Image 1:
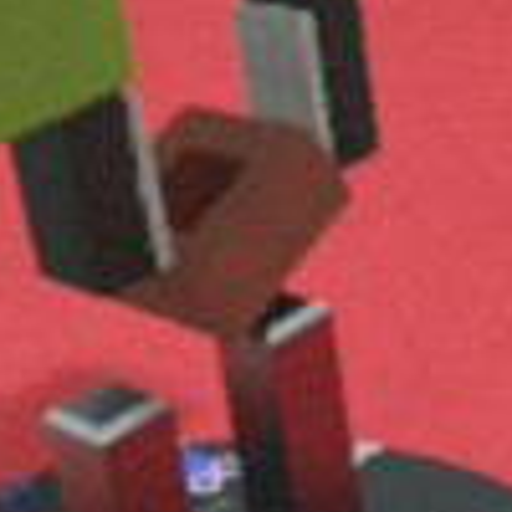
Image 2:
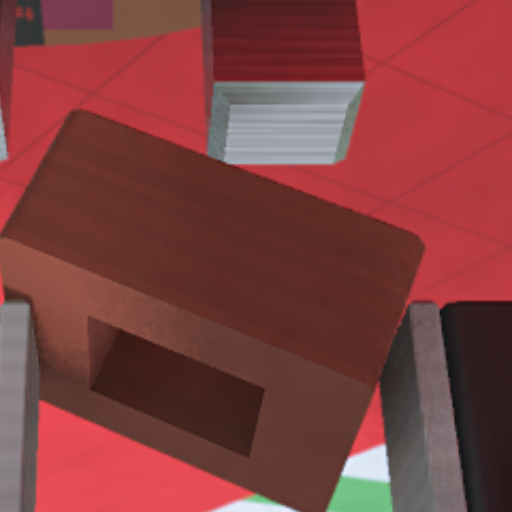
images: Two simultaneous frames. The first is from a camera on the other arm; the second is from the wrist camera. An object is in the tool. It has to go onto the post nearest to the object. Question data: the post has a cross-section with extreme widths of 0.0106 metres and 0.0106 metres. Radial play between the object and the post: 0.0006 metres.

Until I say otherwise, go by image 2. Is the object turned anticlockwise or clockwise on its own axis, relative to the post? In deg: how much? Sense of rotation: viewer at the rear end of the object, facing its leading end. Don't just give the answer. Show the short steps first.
Across its leading end, its midline runs from (74,197) to (396,323)
Matched to the post, that would run from (74,197) to (396,323)
So it's rolled about 0°
Final answer: 0°
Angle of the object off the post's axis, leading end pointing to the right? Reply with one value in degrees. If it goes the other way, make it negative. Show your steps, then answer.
Leading end at (230,258)
10 mm back along its center line: (174,383)
If it were straight, that would be at (237,398)
The difference has a component of 61.8 px to the left
At about 15.42 px/mm, that's 61.8 / 15.42 = 4.0 mm
Its rear end leans asin(4.0 / 10) = 24° that way, so its leading end points to the right
Final answer: 24
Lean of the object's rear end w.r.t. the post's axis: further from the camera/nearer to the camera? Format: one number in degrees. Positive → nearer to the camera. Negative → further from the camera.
5
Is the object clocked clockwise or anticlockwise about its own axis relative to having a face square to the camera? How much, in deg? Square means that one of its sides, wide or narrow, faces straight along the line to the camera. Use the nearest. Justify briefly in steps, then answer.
Across its leading end, its midline runs from (74,197) to (396,323)
Square to the camera, that would run from (75,186) to (390,332)
So it's rolled about 8° anticlockwise
Final answer: 8° anticlockwise
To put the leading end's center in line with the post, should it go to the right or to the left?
right
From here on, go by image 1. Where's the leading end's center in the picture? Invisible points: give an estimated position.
(230,249)
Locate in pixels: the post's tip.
(269,307)
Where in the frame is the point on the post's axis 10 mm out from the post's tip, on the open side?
(256,233)
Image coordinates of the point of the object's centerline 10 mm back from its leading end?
(189,191)
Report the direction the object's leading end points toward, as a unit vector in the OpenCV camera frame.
[0.44, 0.64, 0.63]
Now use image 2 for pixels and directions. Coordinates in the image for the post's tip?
(283,135)
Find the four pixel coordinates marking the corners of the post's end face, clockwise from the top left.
(230,105), (348,105), (333,164), (223,164)
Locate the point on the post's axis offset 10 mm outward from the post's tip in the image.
(293,259)
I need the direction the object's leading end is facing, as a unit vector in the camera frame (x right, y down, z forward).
[0.41, -0.74, 0.53]
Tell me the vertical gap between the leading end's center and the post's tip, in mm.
9.9
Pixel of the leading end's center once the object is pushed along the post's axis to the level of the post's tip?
(224,135)
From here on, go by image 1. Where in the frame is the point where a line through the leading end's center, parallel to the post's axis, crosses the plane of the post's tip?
(243,322)
